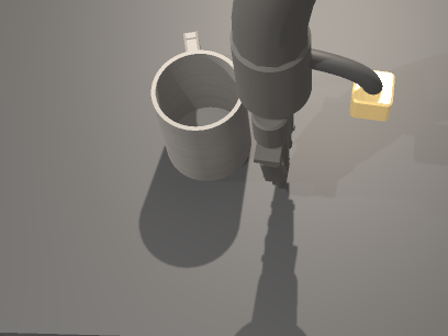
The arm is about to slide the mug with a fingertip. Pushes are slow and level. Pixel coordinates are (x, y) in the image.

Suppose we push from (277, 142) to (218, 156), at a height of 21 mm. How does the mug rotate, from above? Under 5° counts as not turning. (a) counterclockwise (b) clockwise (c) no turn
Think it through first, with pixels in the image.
In the image, it goes mostly left.
The center of mass is at (203, 114). Projected to the push's height, it's at (205, 125).
The push's line passes below the center of mass.
Pushing left, below the center of mass, turns it clockwise.
Answer: b
